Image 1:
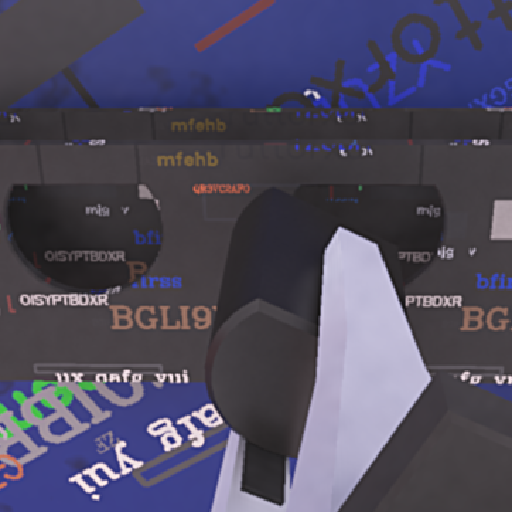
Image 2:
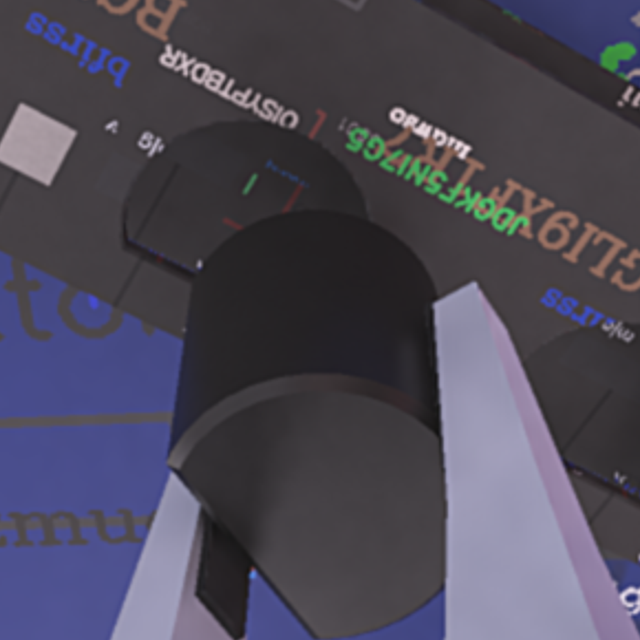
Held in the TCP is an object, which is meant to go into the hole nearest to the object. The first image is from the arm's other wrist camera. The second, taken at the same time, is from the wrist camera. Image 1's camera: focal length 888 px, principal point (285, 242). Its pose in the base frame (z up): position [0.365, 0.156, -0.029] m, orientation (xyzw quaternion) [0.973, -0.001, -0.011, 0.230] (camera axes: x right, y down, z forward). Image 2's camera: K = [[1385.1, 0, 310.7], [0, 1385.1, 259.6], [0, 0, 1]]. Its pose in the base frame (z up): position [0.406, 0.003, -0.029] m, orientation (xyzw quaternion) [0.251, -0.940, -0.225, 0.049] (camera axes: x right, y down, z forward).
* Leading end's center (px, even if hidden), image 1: (313, 251)
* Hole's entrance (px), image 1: (365, 228)
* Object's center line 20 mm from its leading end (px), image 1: (311, 308)
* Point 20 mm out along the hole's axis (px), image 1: (371, 276)
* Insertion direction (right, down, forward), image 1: [0.02, -0.45, 0.89]
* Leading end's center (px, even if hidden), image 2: (312, 323)
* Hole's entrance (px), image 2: (246, 237)
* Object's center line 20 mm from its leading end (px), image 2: (315, 408)
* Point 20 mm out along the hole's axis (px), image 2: (236, 311)
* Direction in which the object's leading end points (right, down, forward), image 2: [-0.01, -0.43, 0.90]
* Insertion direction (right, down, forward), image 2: [0.02, -0.45, 0.89]
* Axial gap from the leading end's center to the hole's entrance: 12.0 mm
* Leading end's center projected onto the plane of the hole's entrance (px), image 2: (314, 279)
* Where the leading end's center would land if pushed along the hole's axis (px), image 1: (313, 224)
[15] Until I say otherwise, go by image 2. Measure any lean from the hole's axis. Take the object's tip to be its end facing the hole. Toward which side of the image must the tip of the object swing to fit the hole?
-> Right
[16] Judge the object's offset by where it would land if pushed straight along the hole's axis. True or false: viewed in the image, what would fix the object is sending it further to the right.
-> False
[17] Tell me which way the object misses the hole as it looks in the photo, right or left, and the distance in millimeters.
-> Right, 9.4 millimeters
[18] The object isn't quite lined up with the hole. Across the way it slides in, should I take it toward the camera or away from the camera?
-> toward
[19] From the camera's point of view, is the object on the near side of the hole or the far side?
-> The far side.
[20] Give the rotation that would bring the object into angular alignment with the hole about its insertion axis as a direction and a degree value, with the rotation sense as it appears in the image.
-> anticlockwise 27 deg
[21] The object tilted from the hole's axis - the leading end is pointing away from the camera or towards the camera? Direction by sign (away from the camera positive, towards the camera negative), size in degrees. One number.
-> 1
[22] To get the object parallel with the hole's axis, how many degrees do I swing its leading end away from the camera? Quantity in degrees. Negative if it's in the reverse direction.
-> -1
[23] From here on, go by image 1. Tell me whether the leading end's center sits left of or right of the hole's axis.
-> Left
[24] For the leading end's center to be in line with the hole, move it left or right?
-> Right
